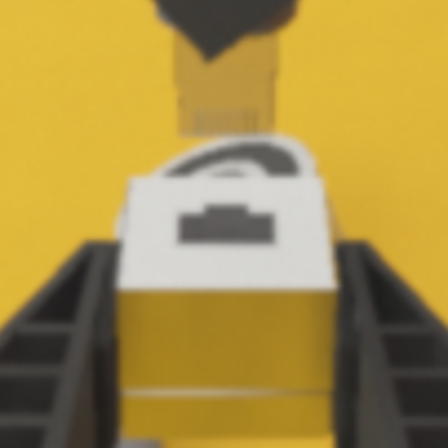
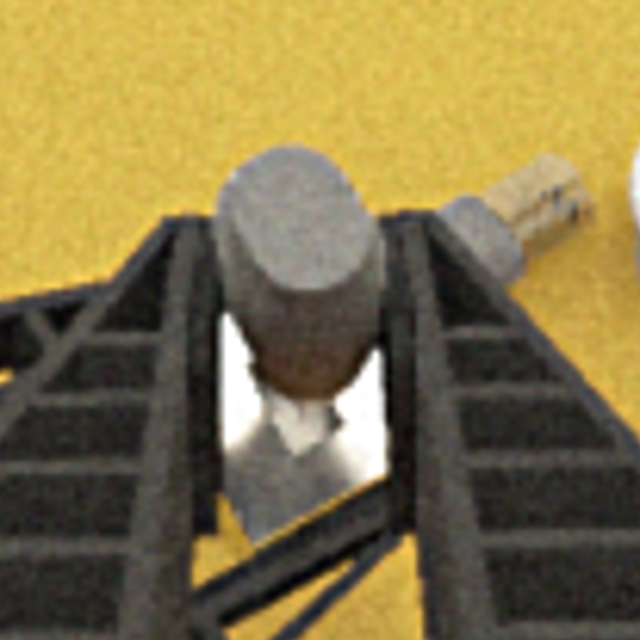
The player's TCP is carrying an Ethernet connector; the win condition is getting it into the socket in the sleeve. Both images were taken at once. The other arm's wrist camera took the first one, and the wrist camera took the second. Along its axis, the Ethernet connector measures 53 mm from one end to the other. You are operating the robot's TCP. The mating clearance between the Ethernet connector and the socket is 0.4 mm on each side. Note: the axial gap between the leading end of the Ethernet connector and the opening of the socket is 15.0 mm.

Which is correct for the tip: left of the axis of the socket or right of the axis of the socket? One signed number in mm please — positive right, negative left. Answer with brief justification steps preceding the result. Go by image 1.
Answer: Tip at (225, 122), socket at (226, 227)
Gap along the axis ≈ 15.0 mm
Pushed straight in, it lands at (225, 227)
Its miss has a component of 1.2 px left
Scale that way ≈ 7.9 px/mm
Offset = 1.2 / 7.9 = 0.2 mm
Final answer: -0.2

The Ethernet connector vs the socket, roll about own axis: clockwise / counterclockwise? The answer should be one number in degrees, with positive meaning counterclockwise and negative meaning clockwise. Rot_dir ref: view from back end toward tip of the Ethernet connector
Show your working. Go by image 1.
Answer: Across its tip, its midline runs from (177, 122) to (273, 122)
Matched to the socket, that would run from (177, 122) to (273, 122)
So it's rolled about 0°
Final answer: 0

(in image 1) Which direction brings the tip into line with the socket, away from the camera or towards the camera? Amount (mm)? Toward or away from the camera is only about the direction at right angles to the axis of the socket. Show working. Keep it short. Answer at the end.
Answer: Image 1: tip at (225, 122), socket at (226, 227)
Image 2: tip at (302, 359), socket at (294, 395)
Let g be the gap along the axis, d the offset away from image 1's camera, and s the offset to the right in image 1
s ≈ -0.2 mm
In image 1 it looks 12.7 mm out along the axis: 0.85 g + 0.53 d = 12.7
In image 2 it looks -0.1 mm across the axis (right is positive): 0.72 d + 0.69 s = -0.1
Solving: g = 14.9 mm, d = 0.1 mm
Final answer: Towards, 0.1 mm
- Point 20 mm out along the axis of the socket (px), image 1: (227, 86)
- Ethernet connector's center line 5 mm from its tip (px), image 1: (225, 87)
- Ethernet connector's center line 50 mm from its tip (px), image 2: (299, 228)
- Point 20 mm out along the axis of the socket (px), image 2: (305, 349)
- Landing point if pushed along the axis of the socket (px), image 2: (293, 393)
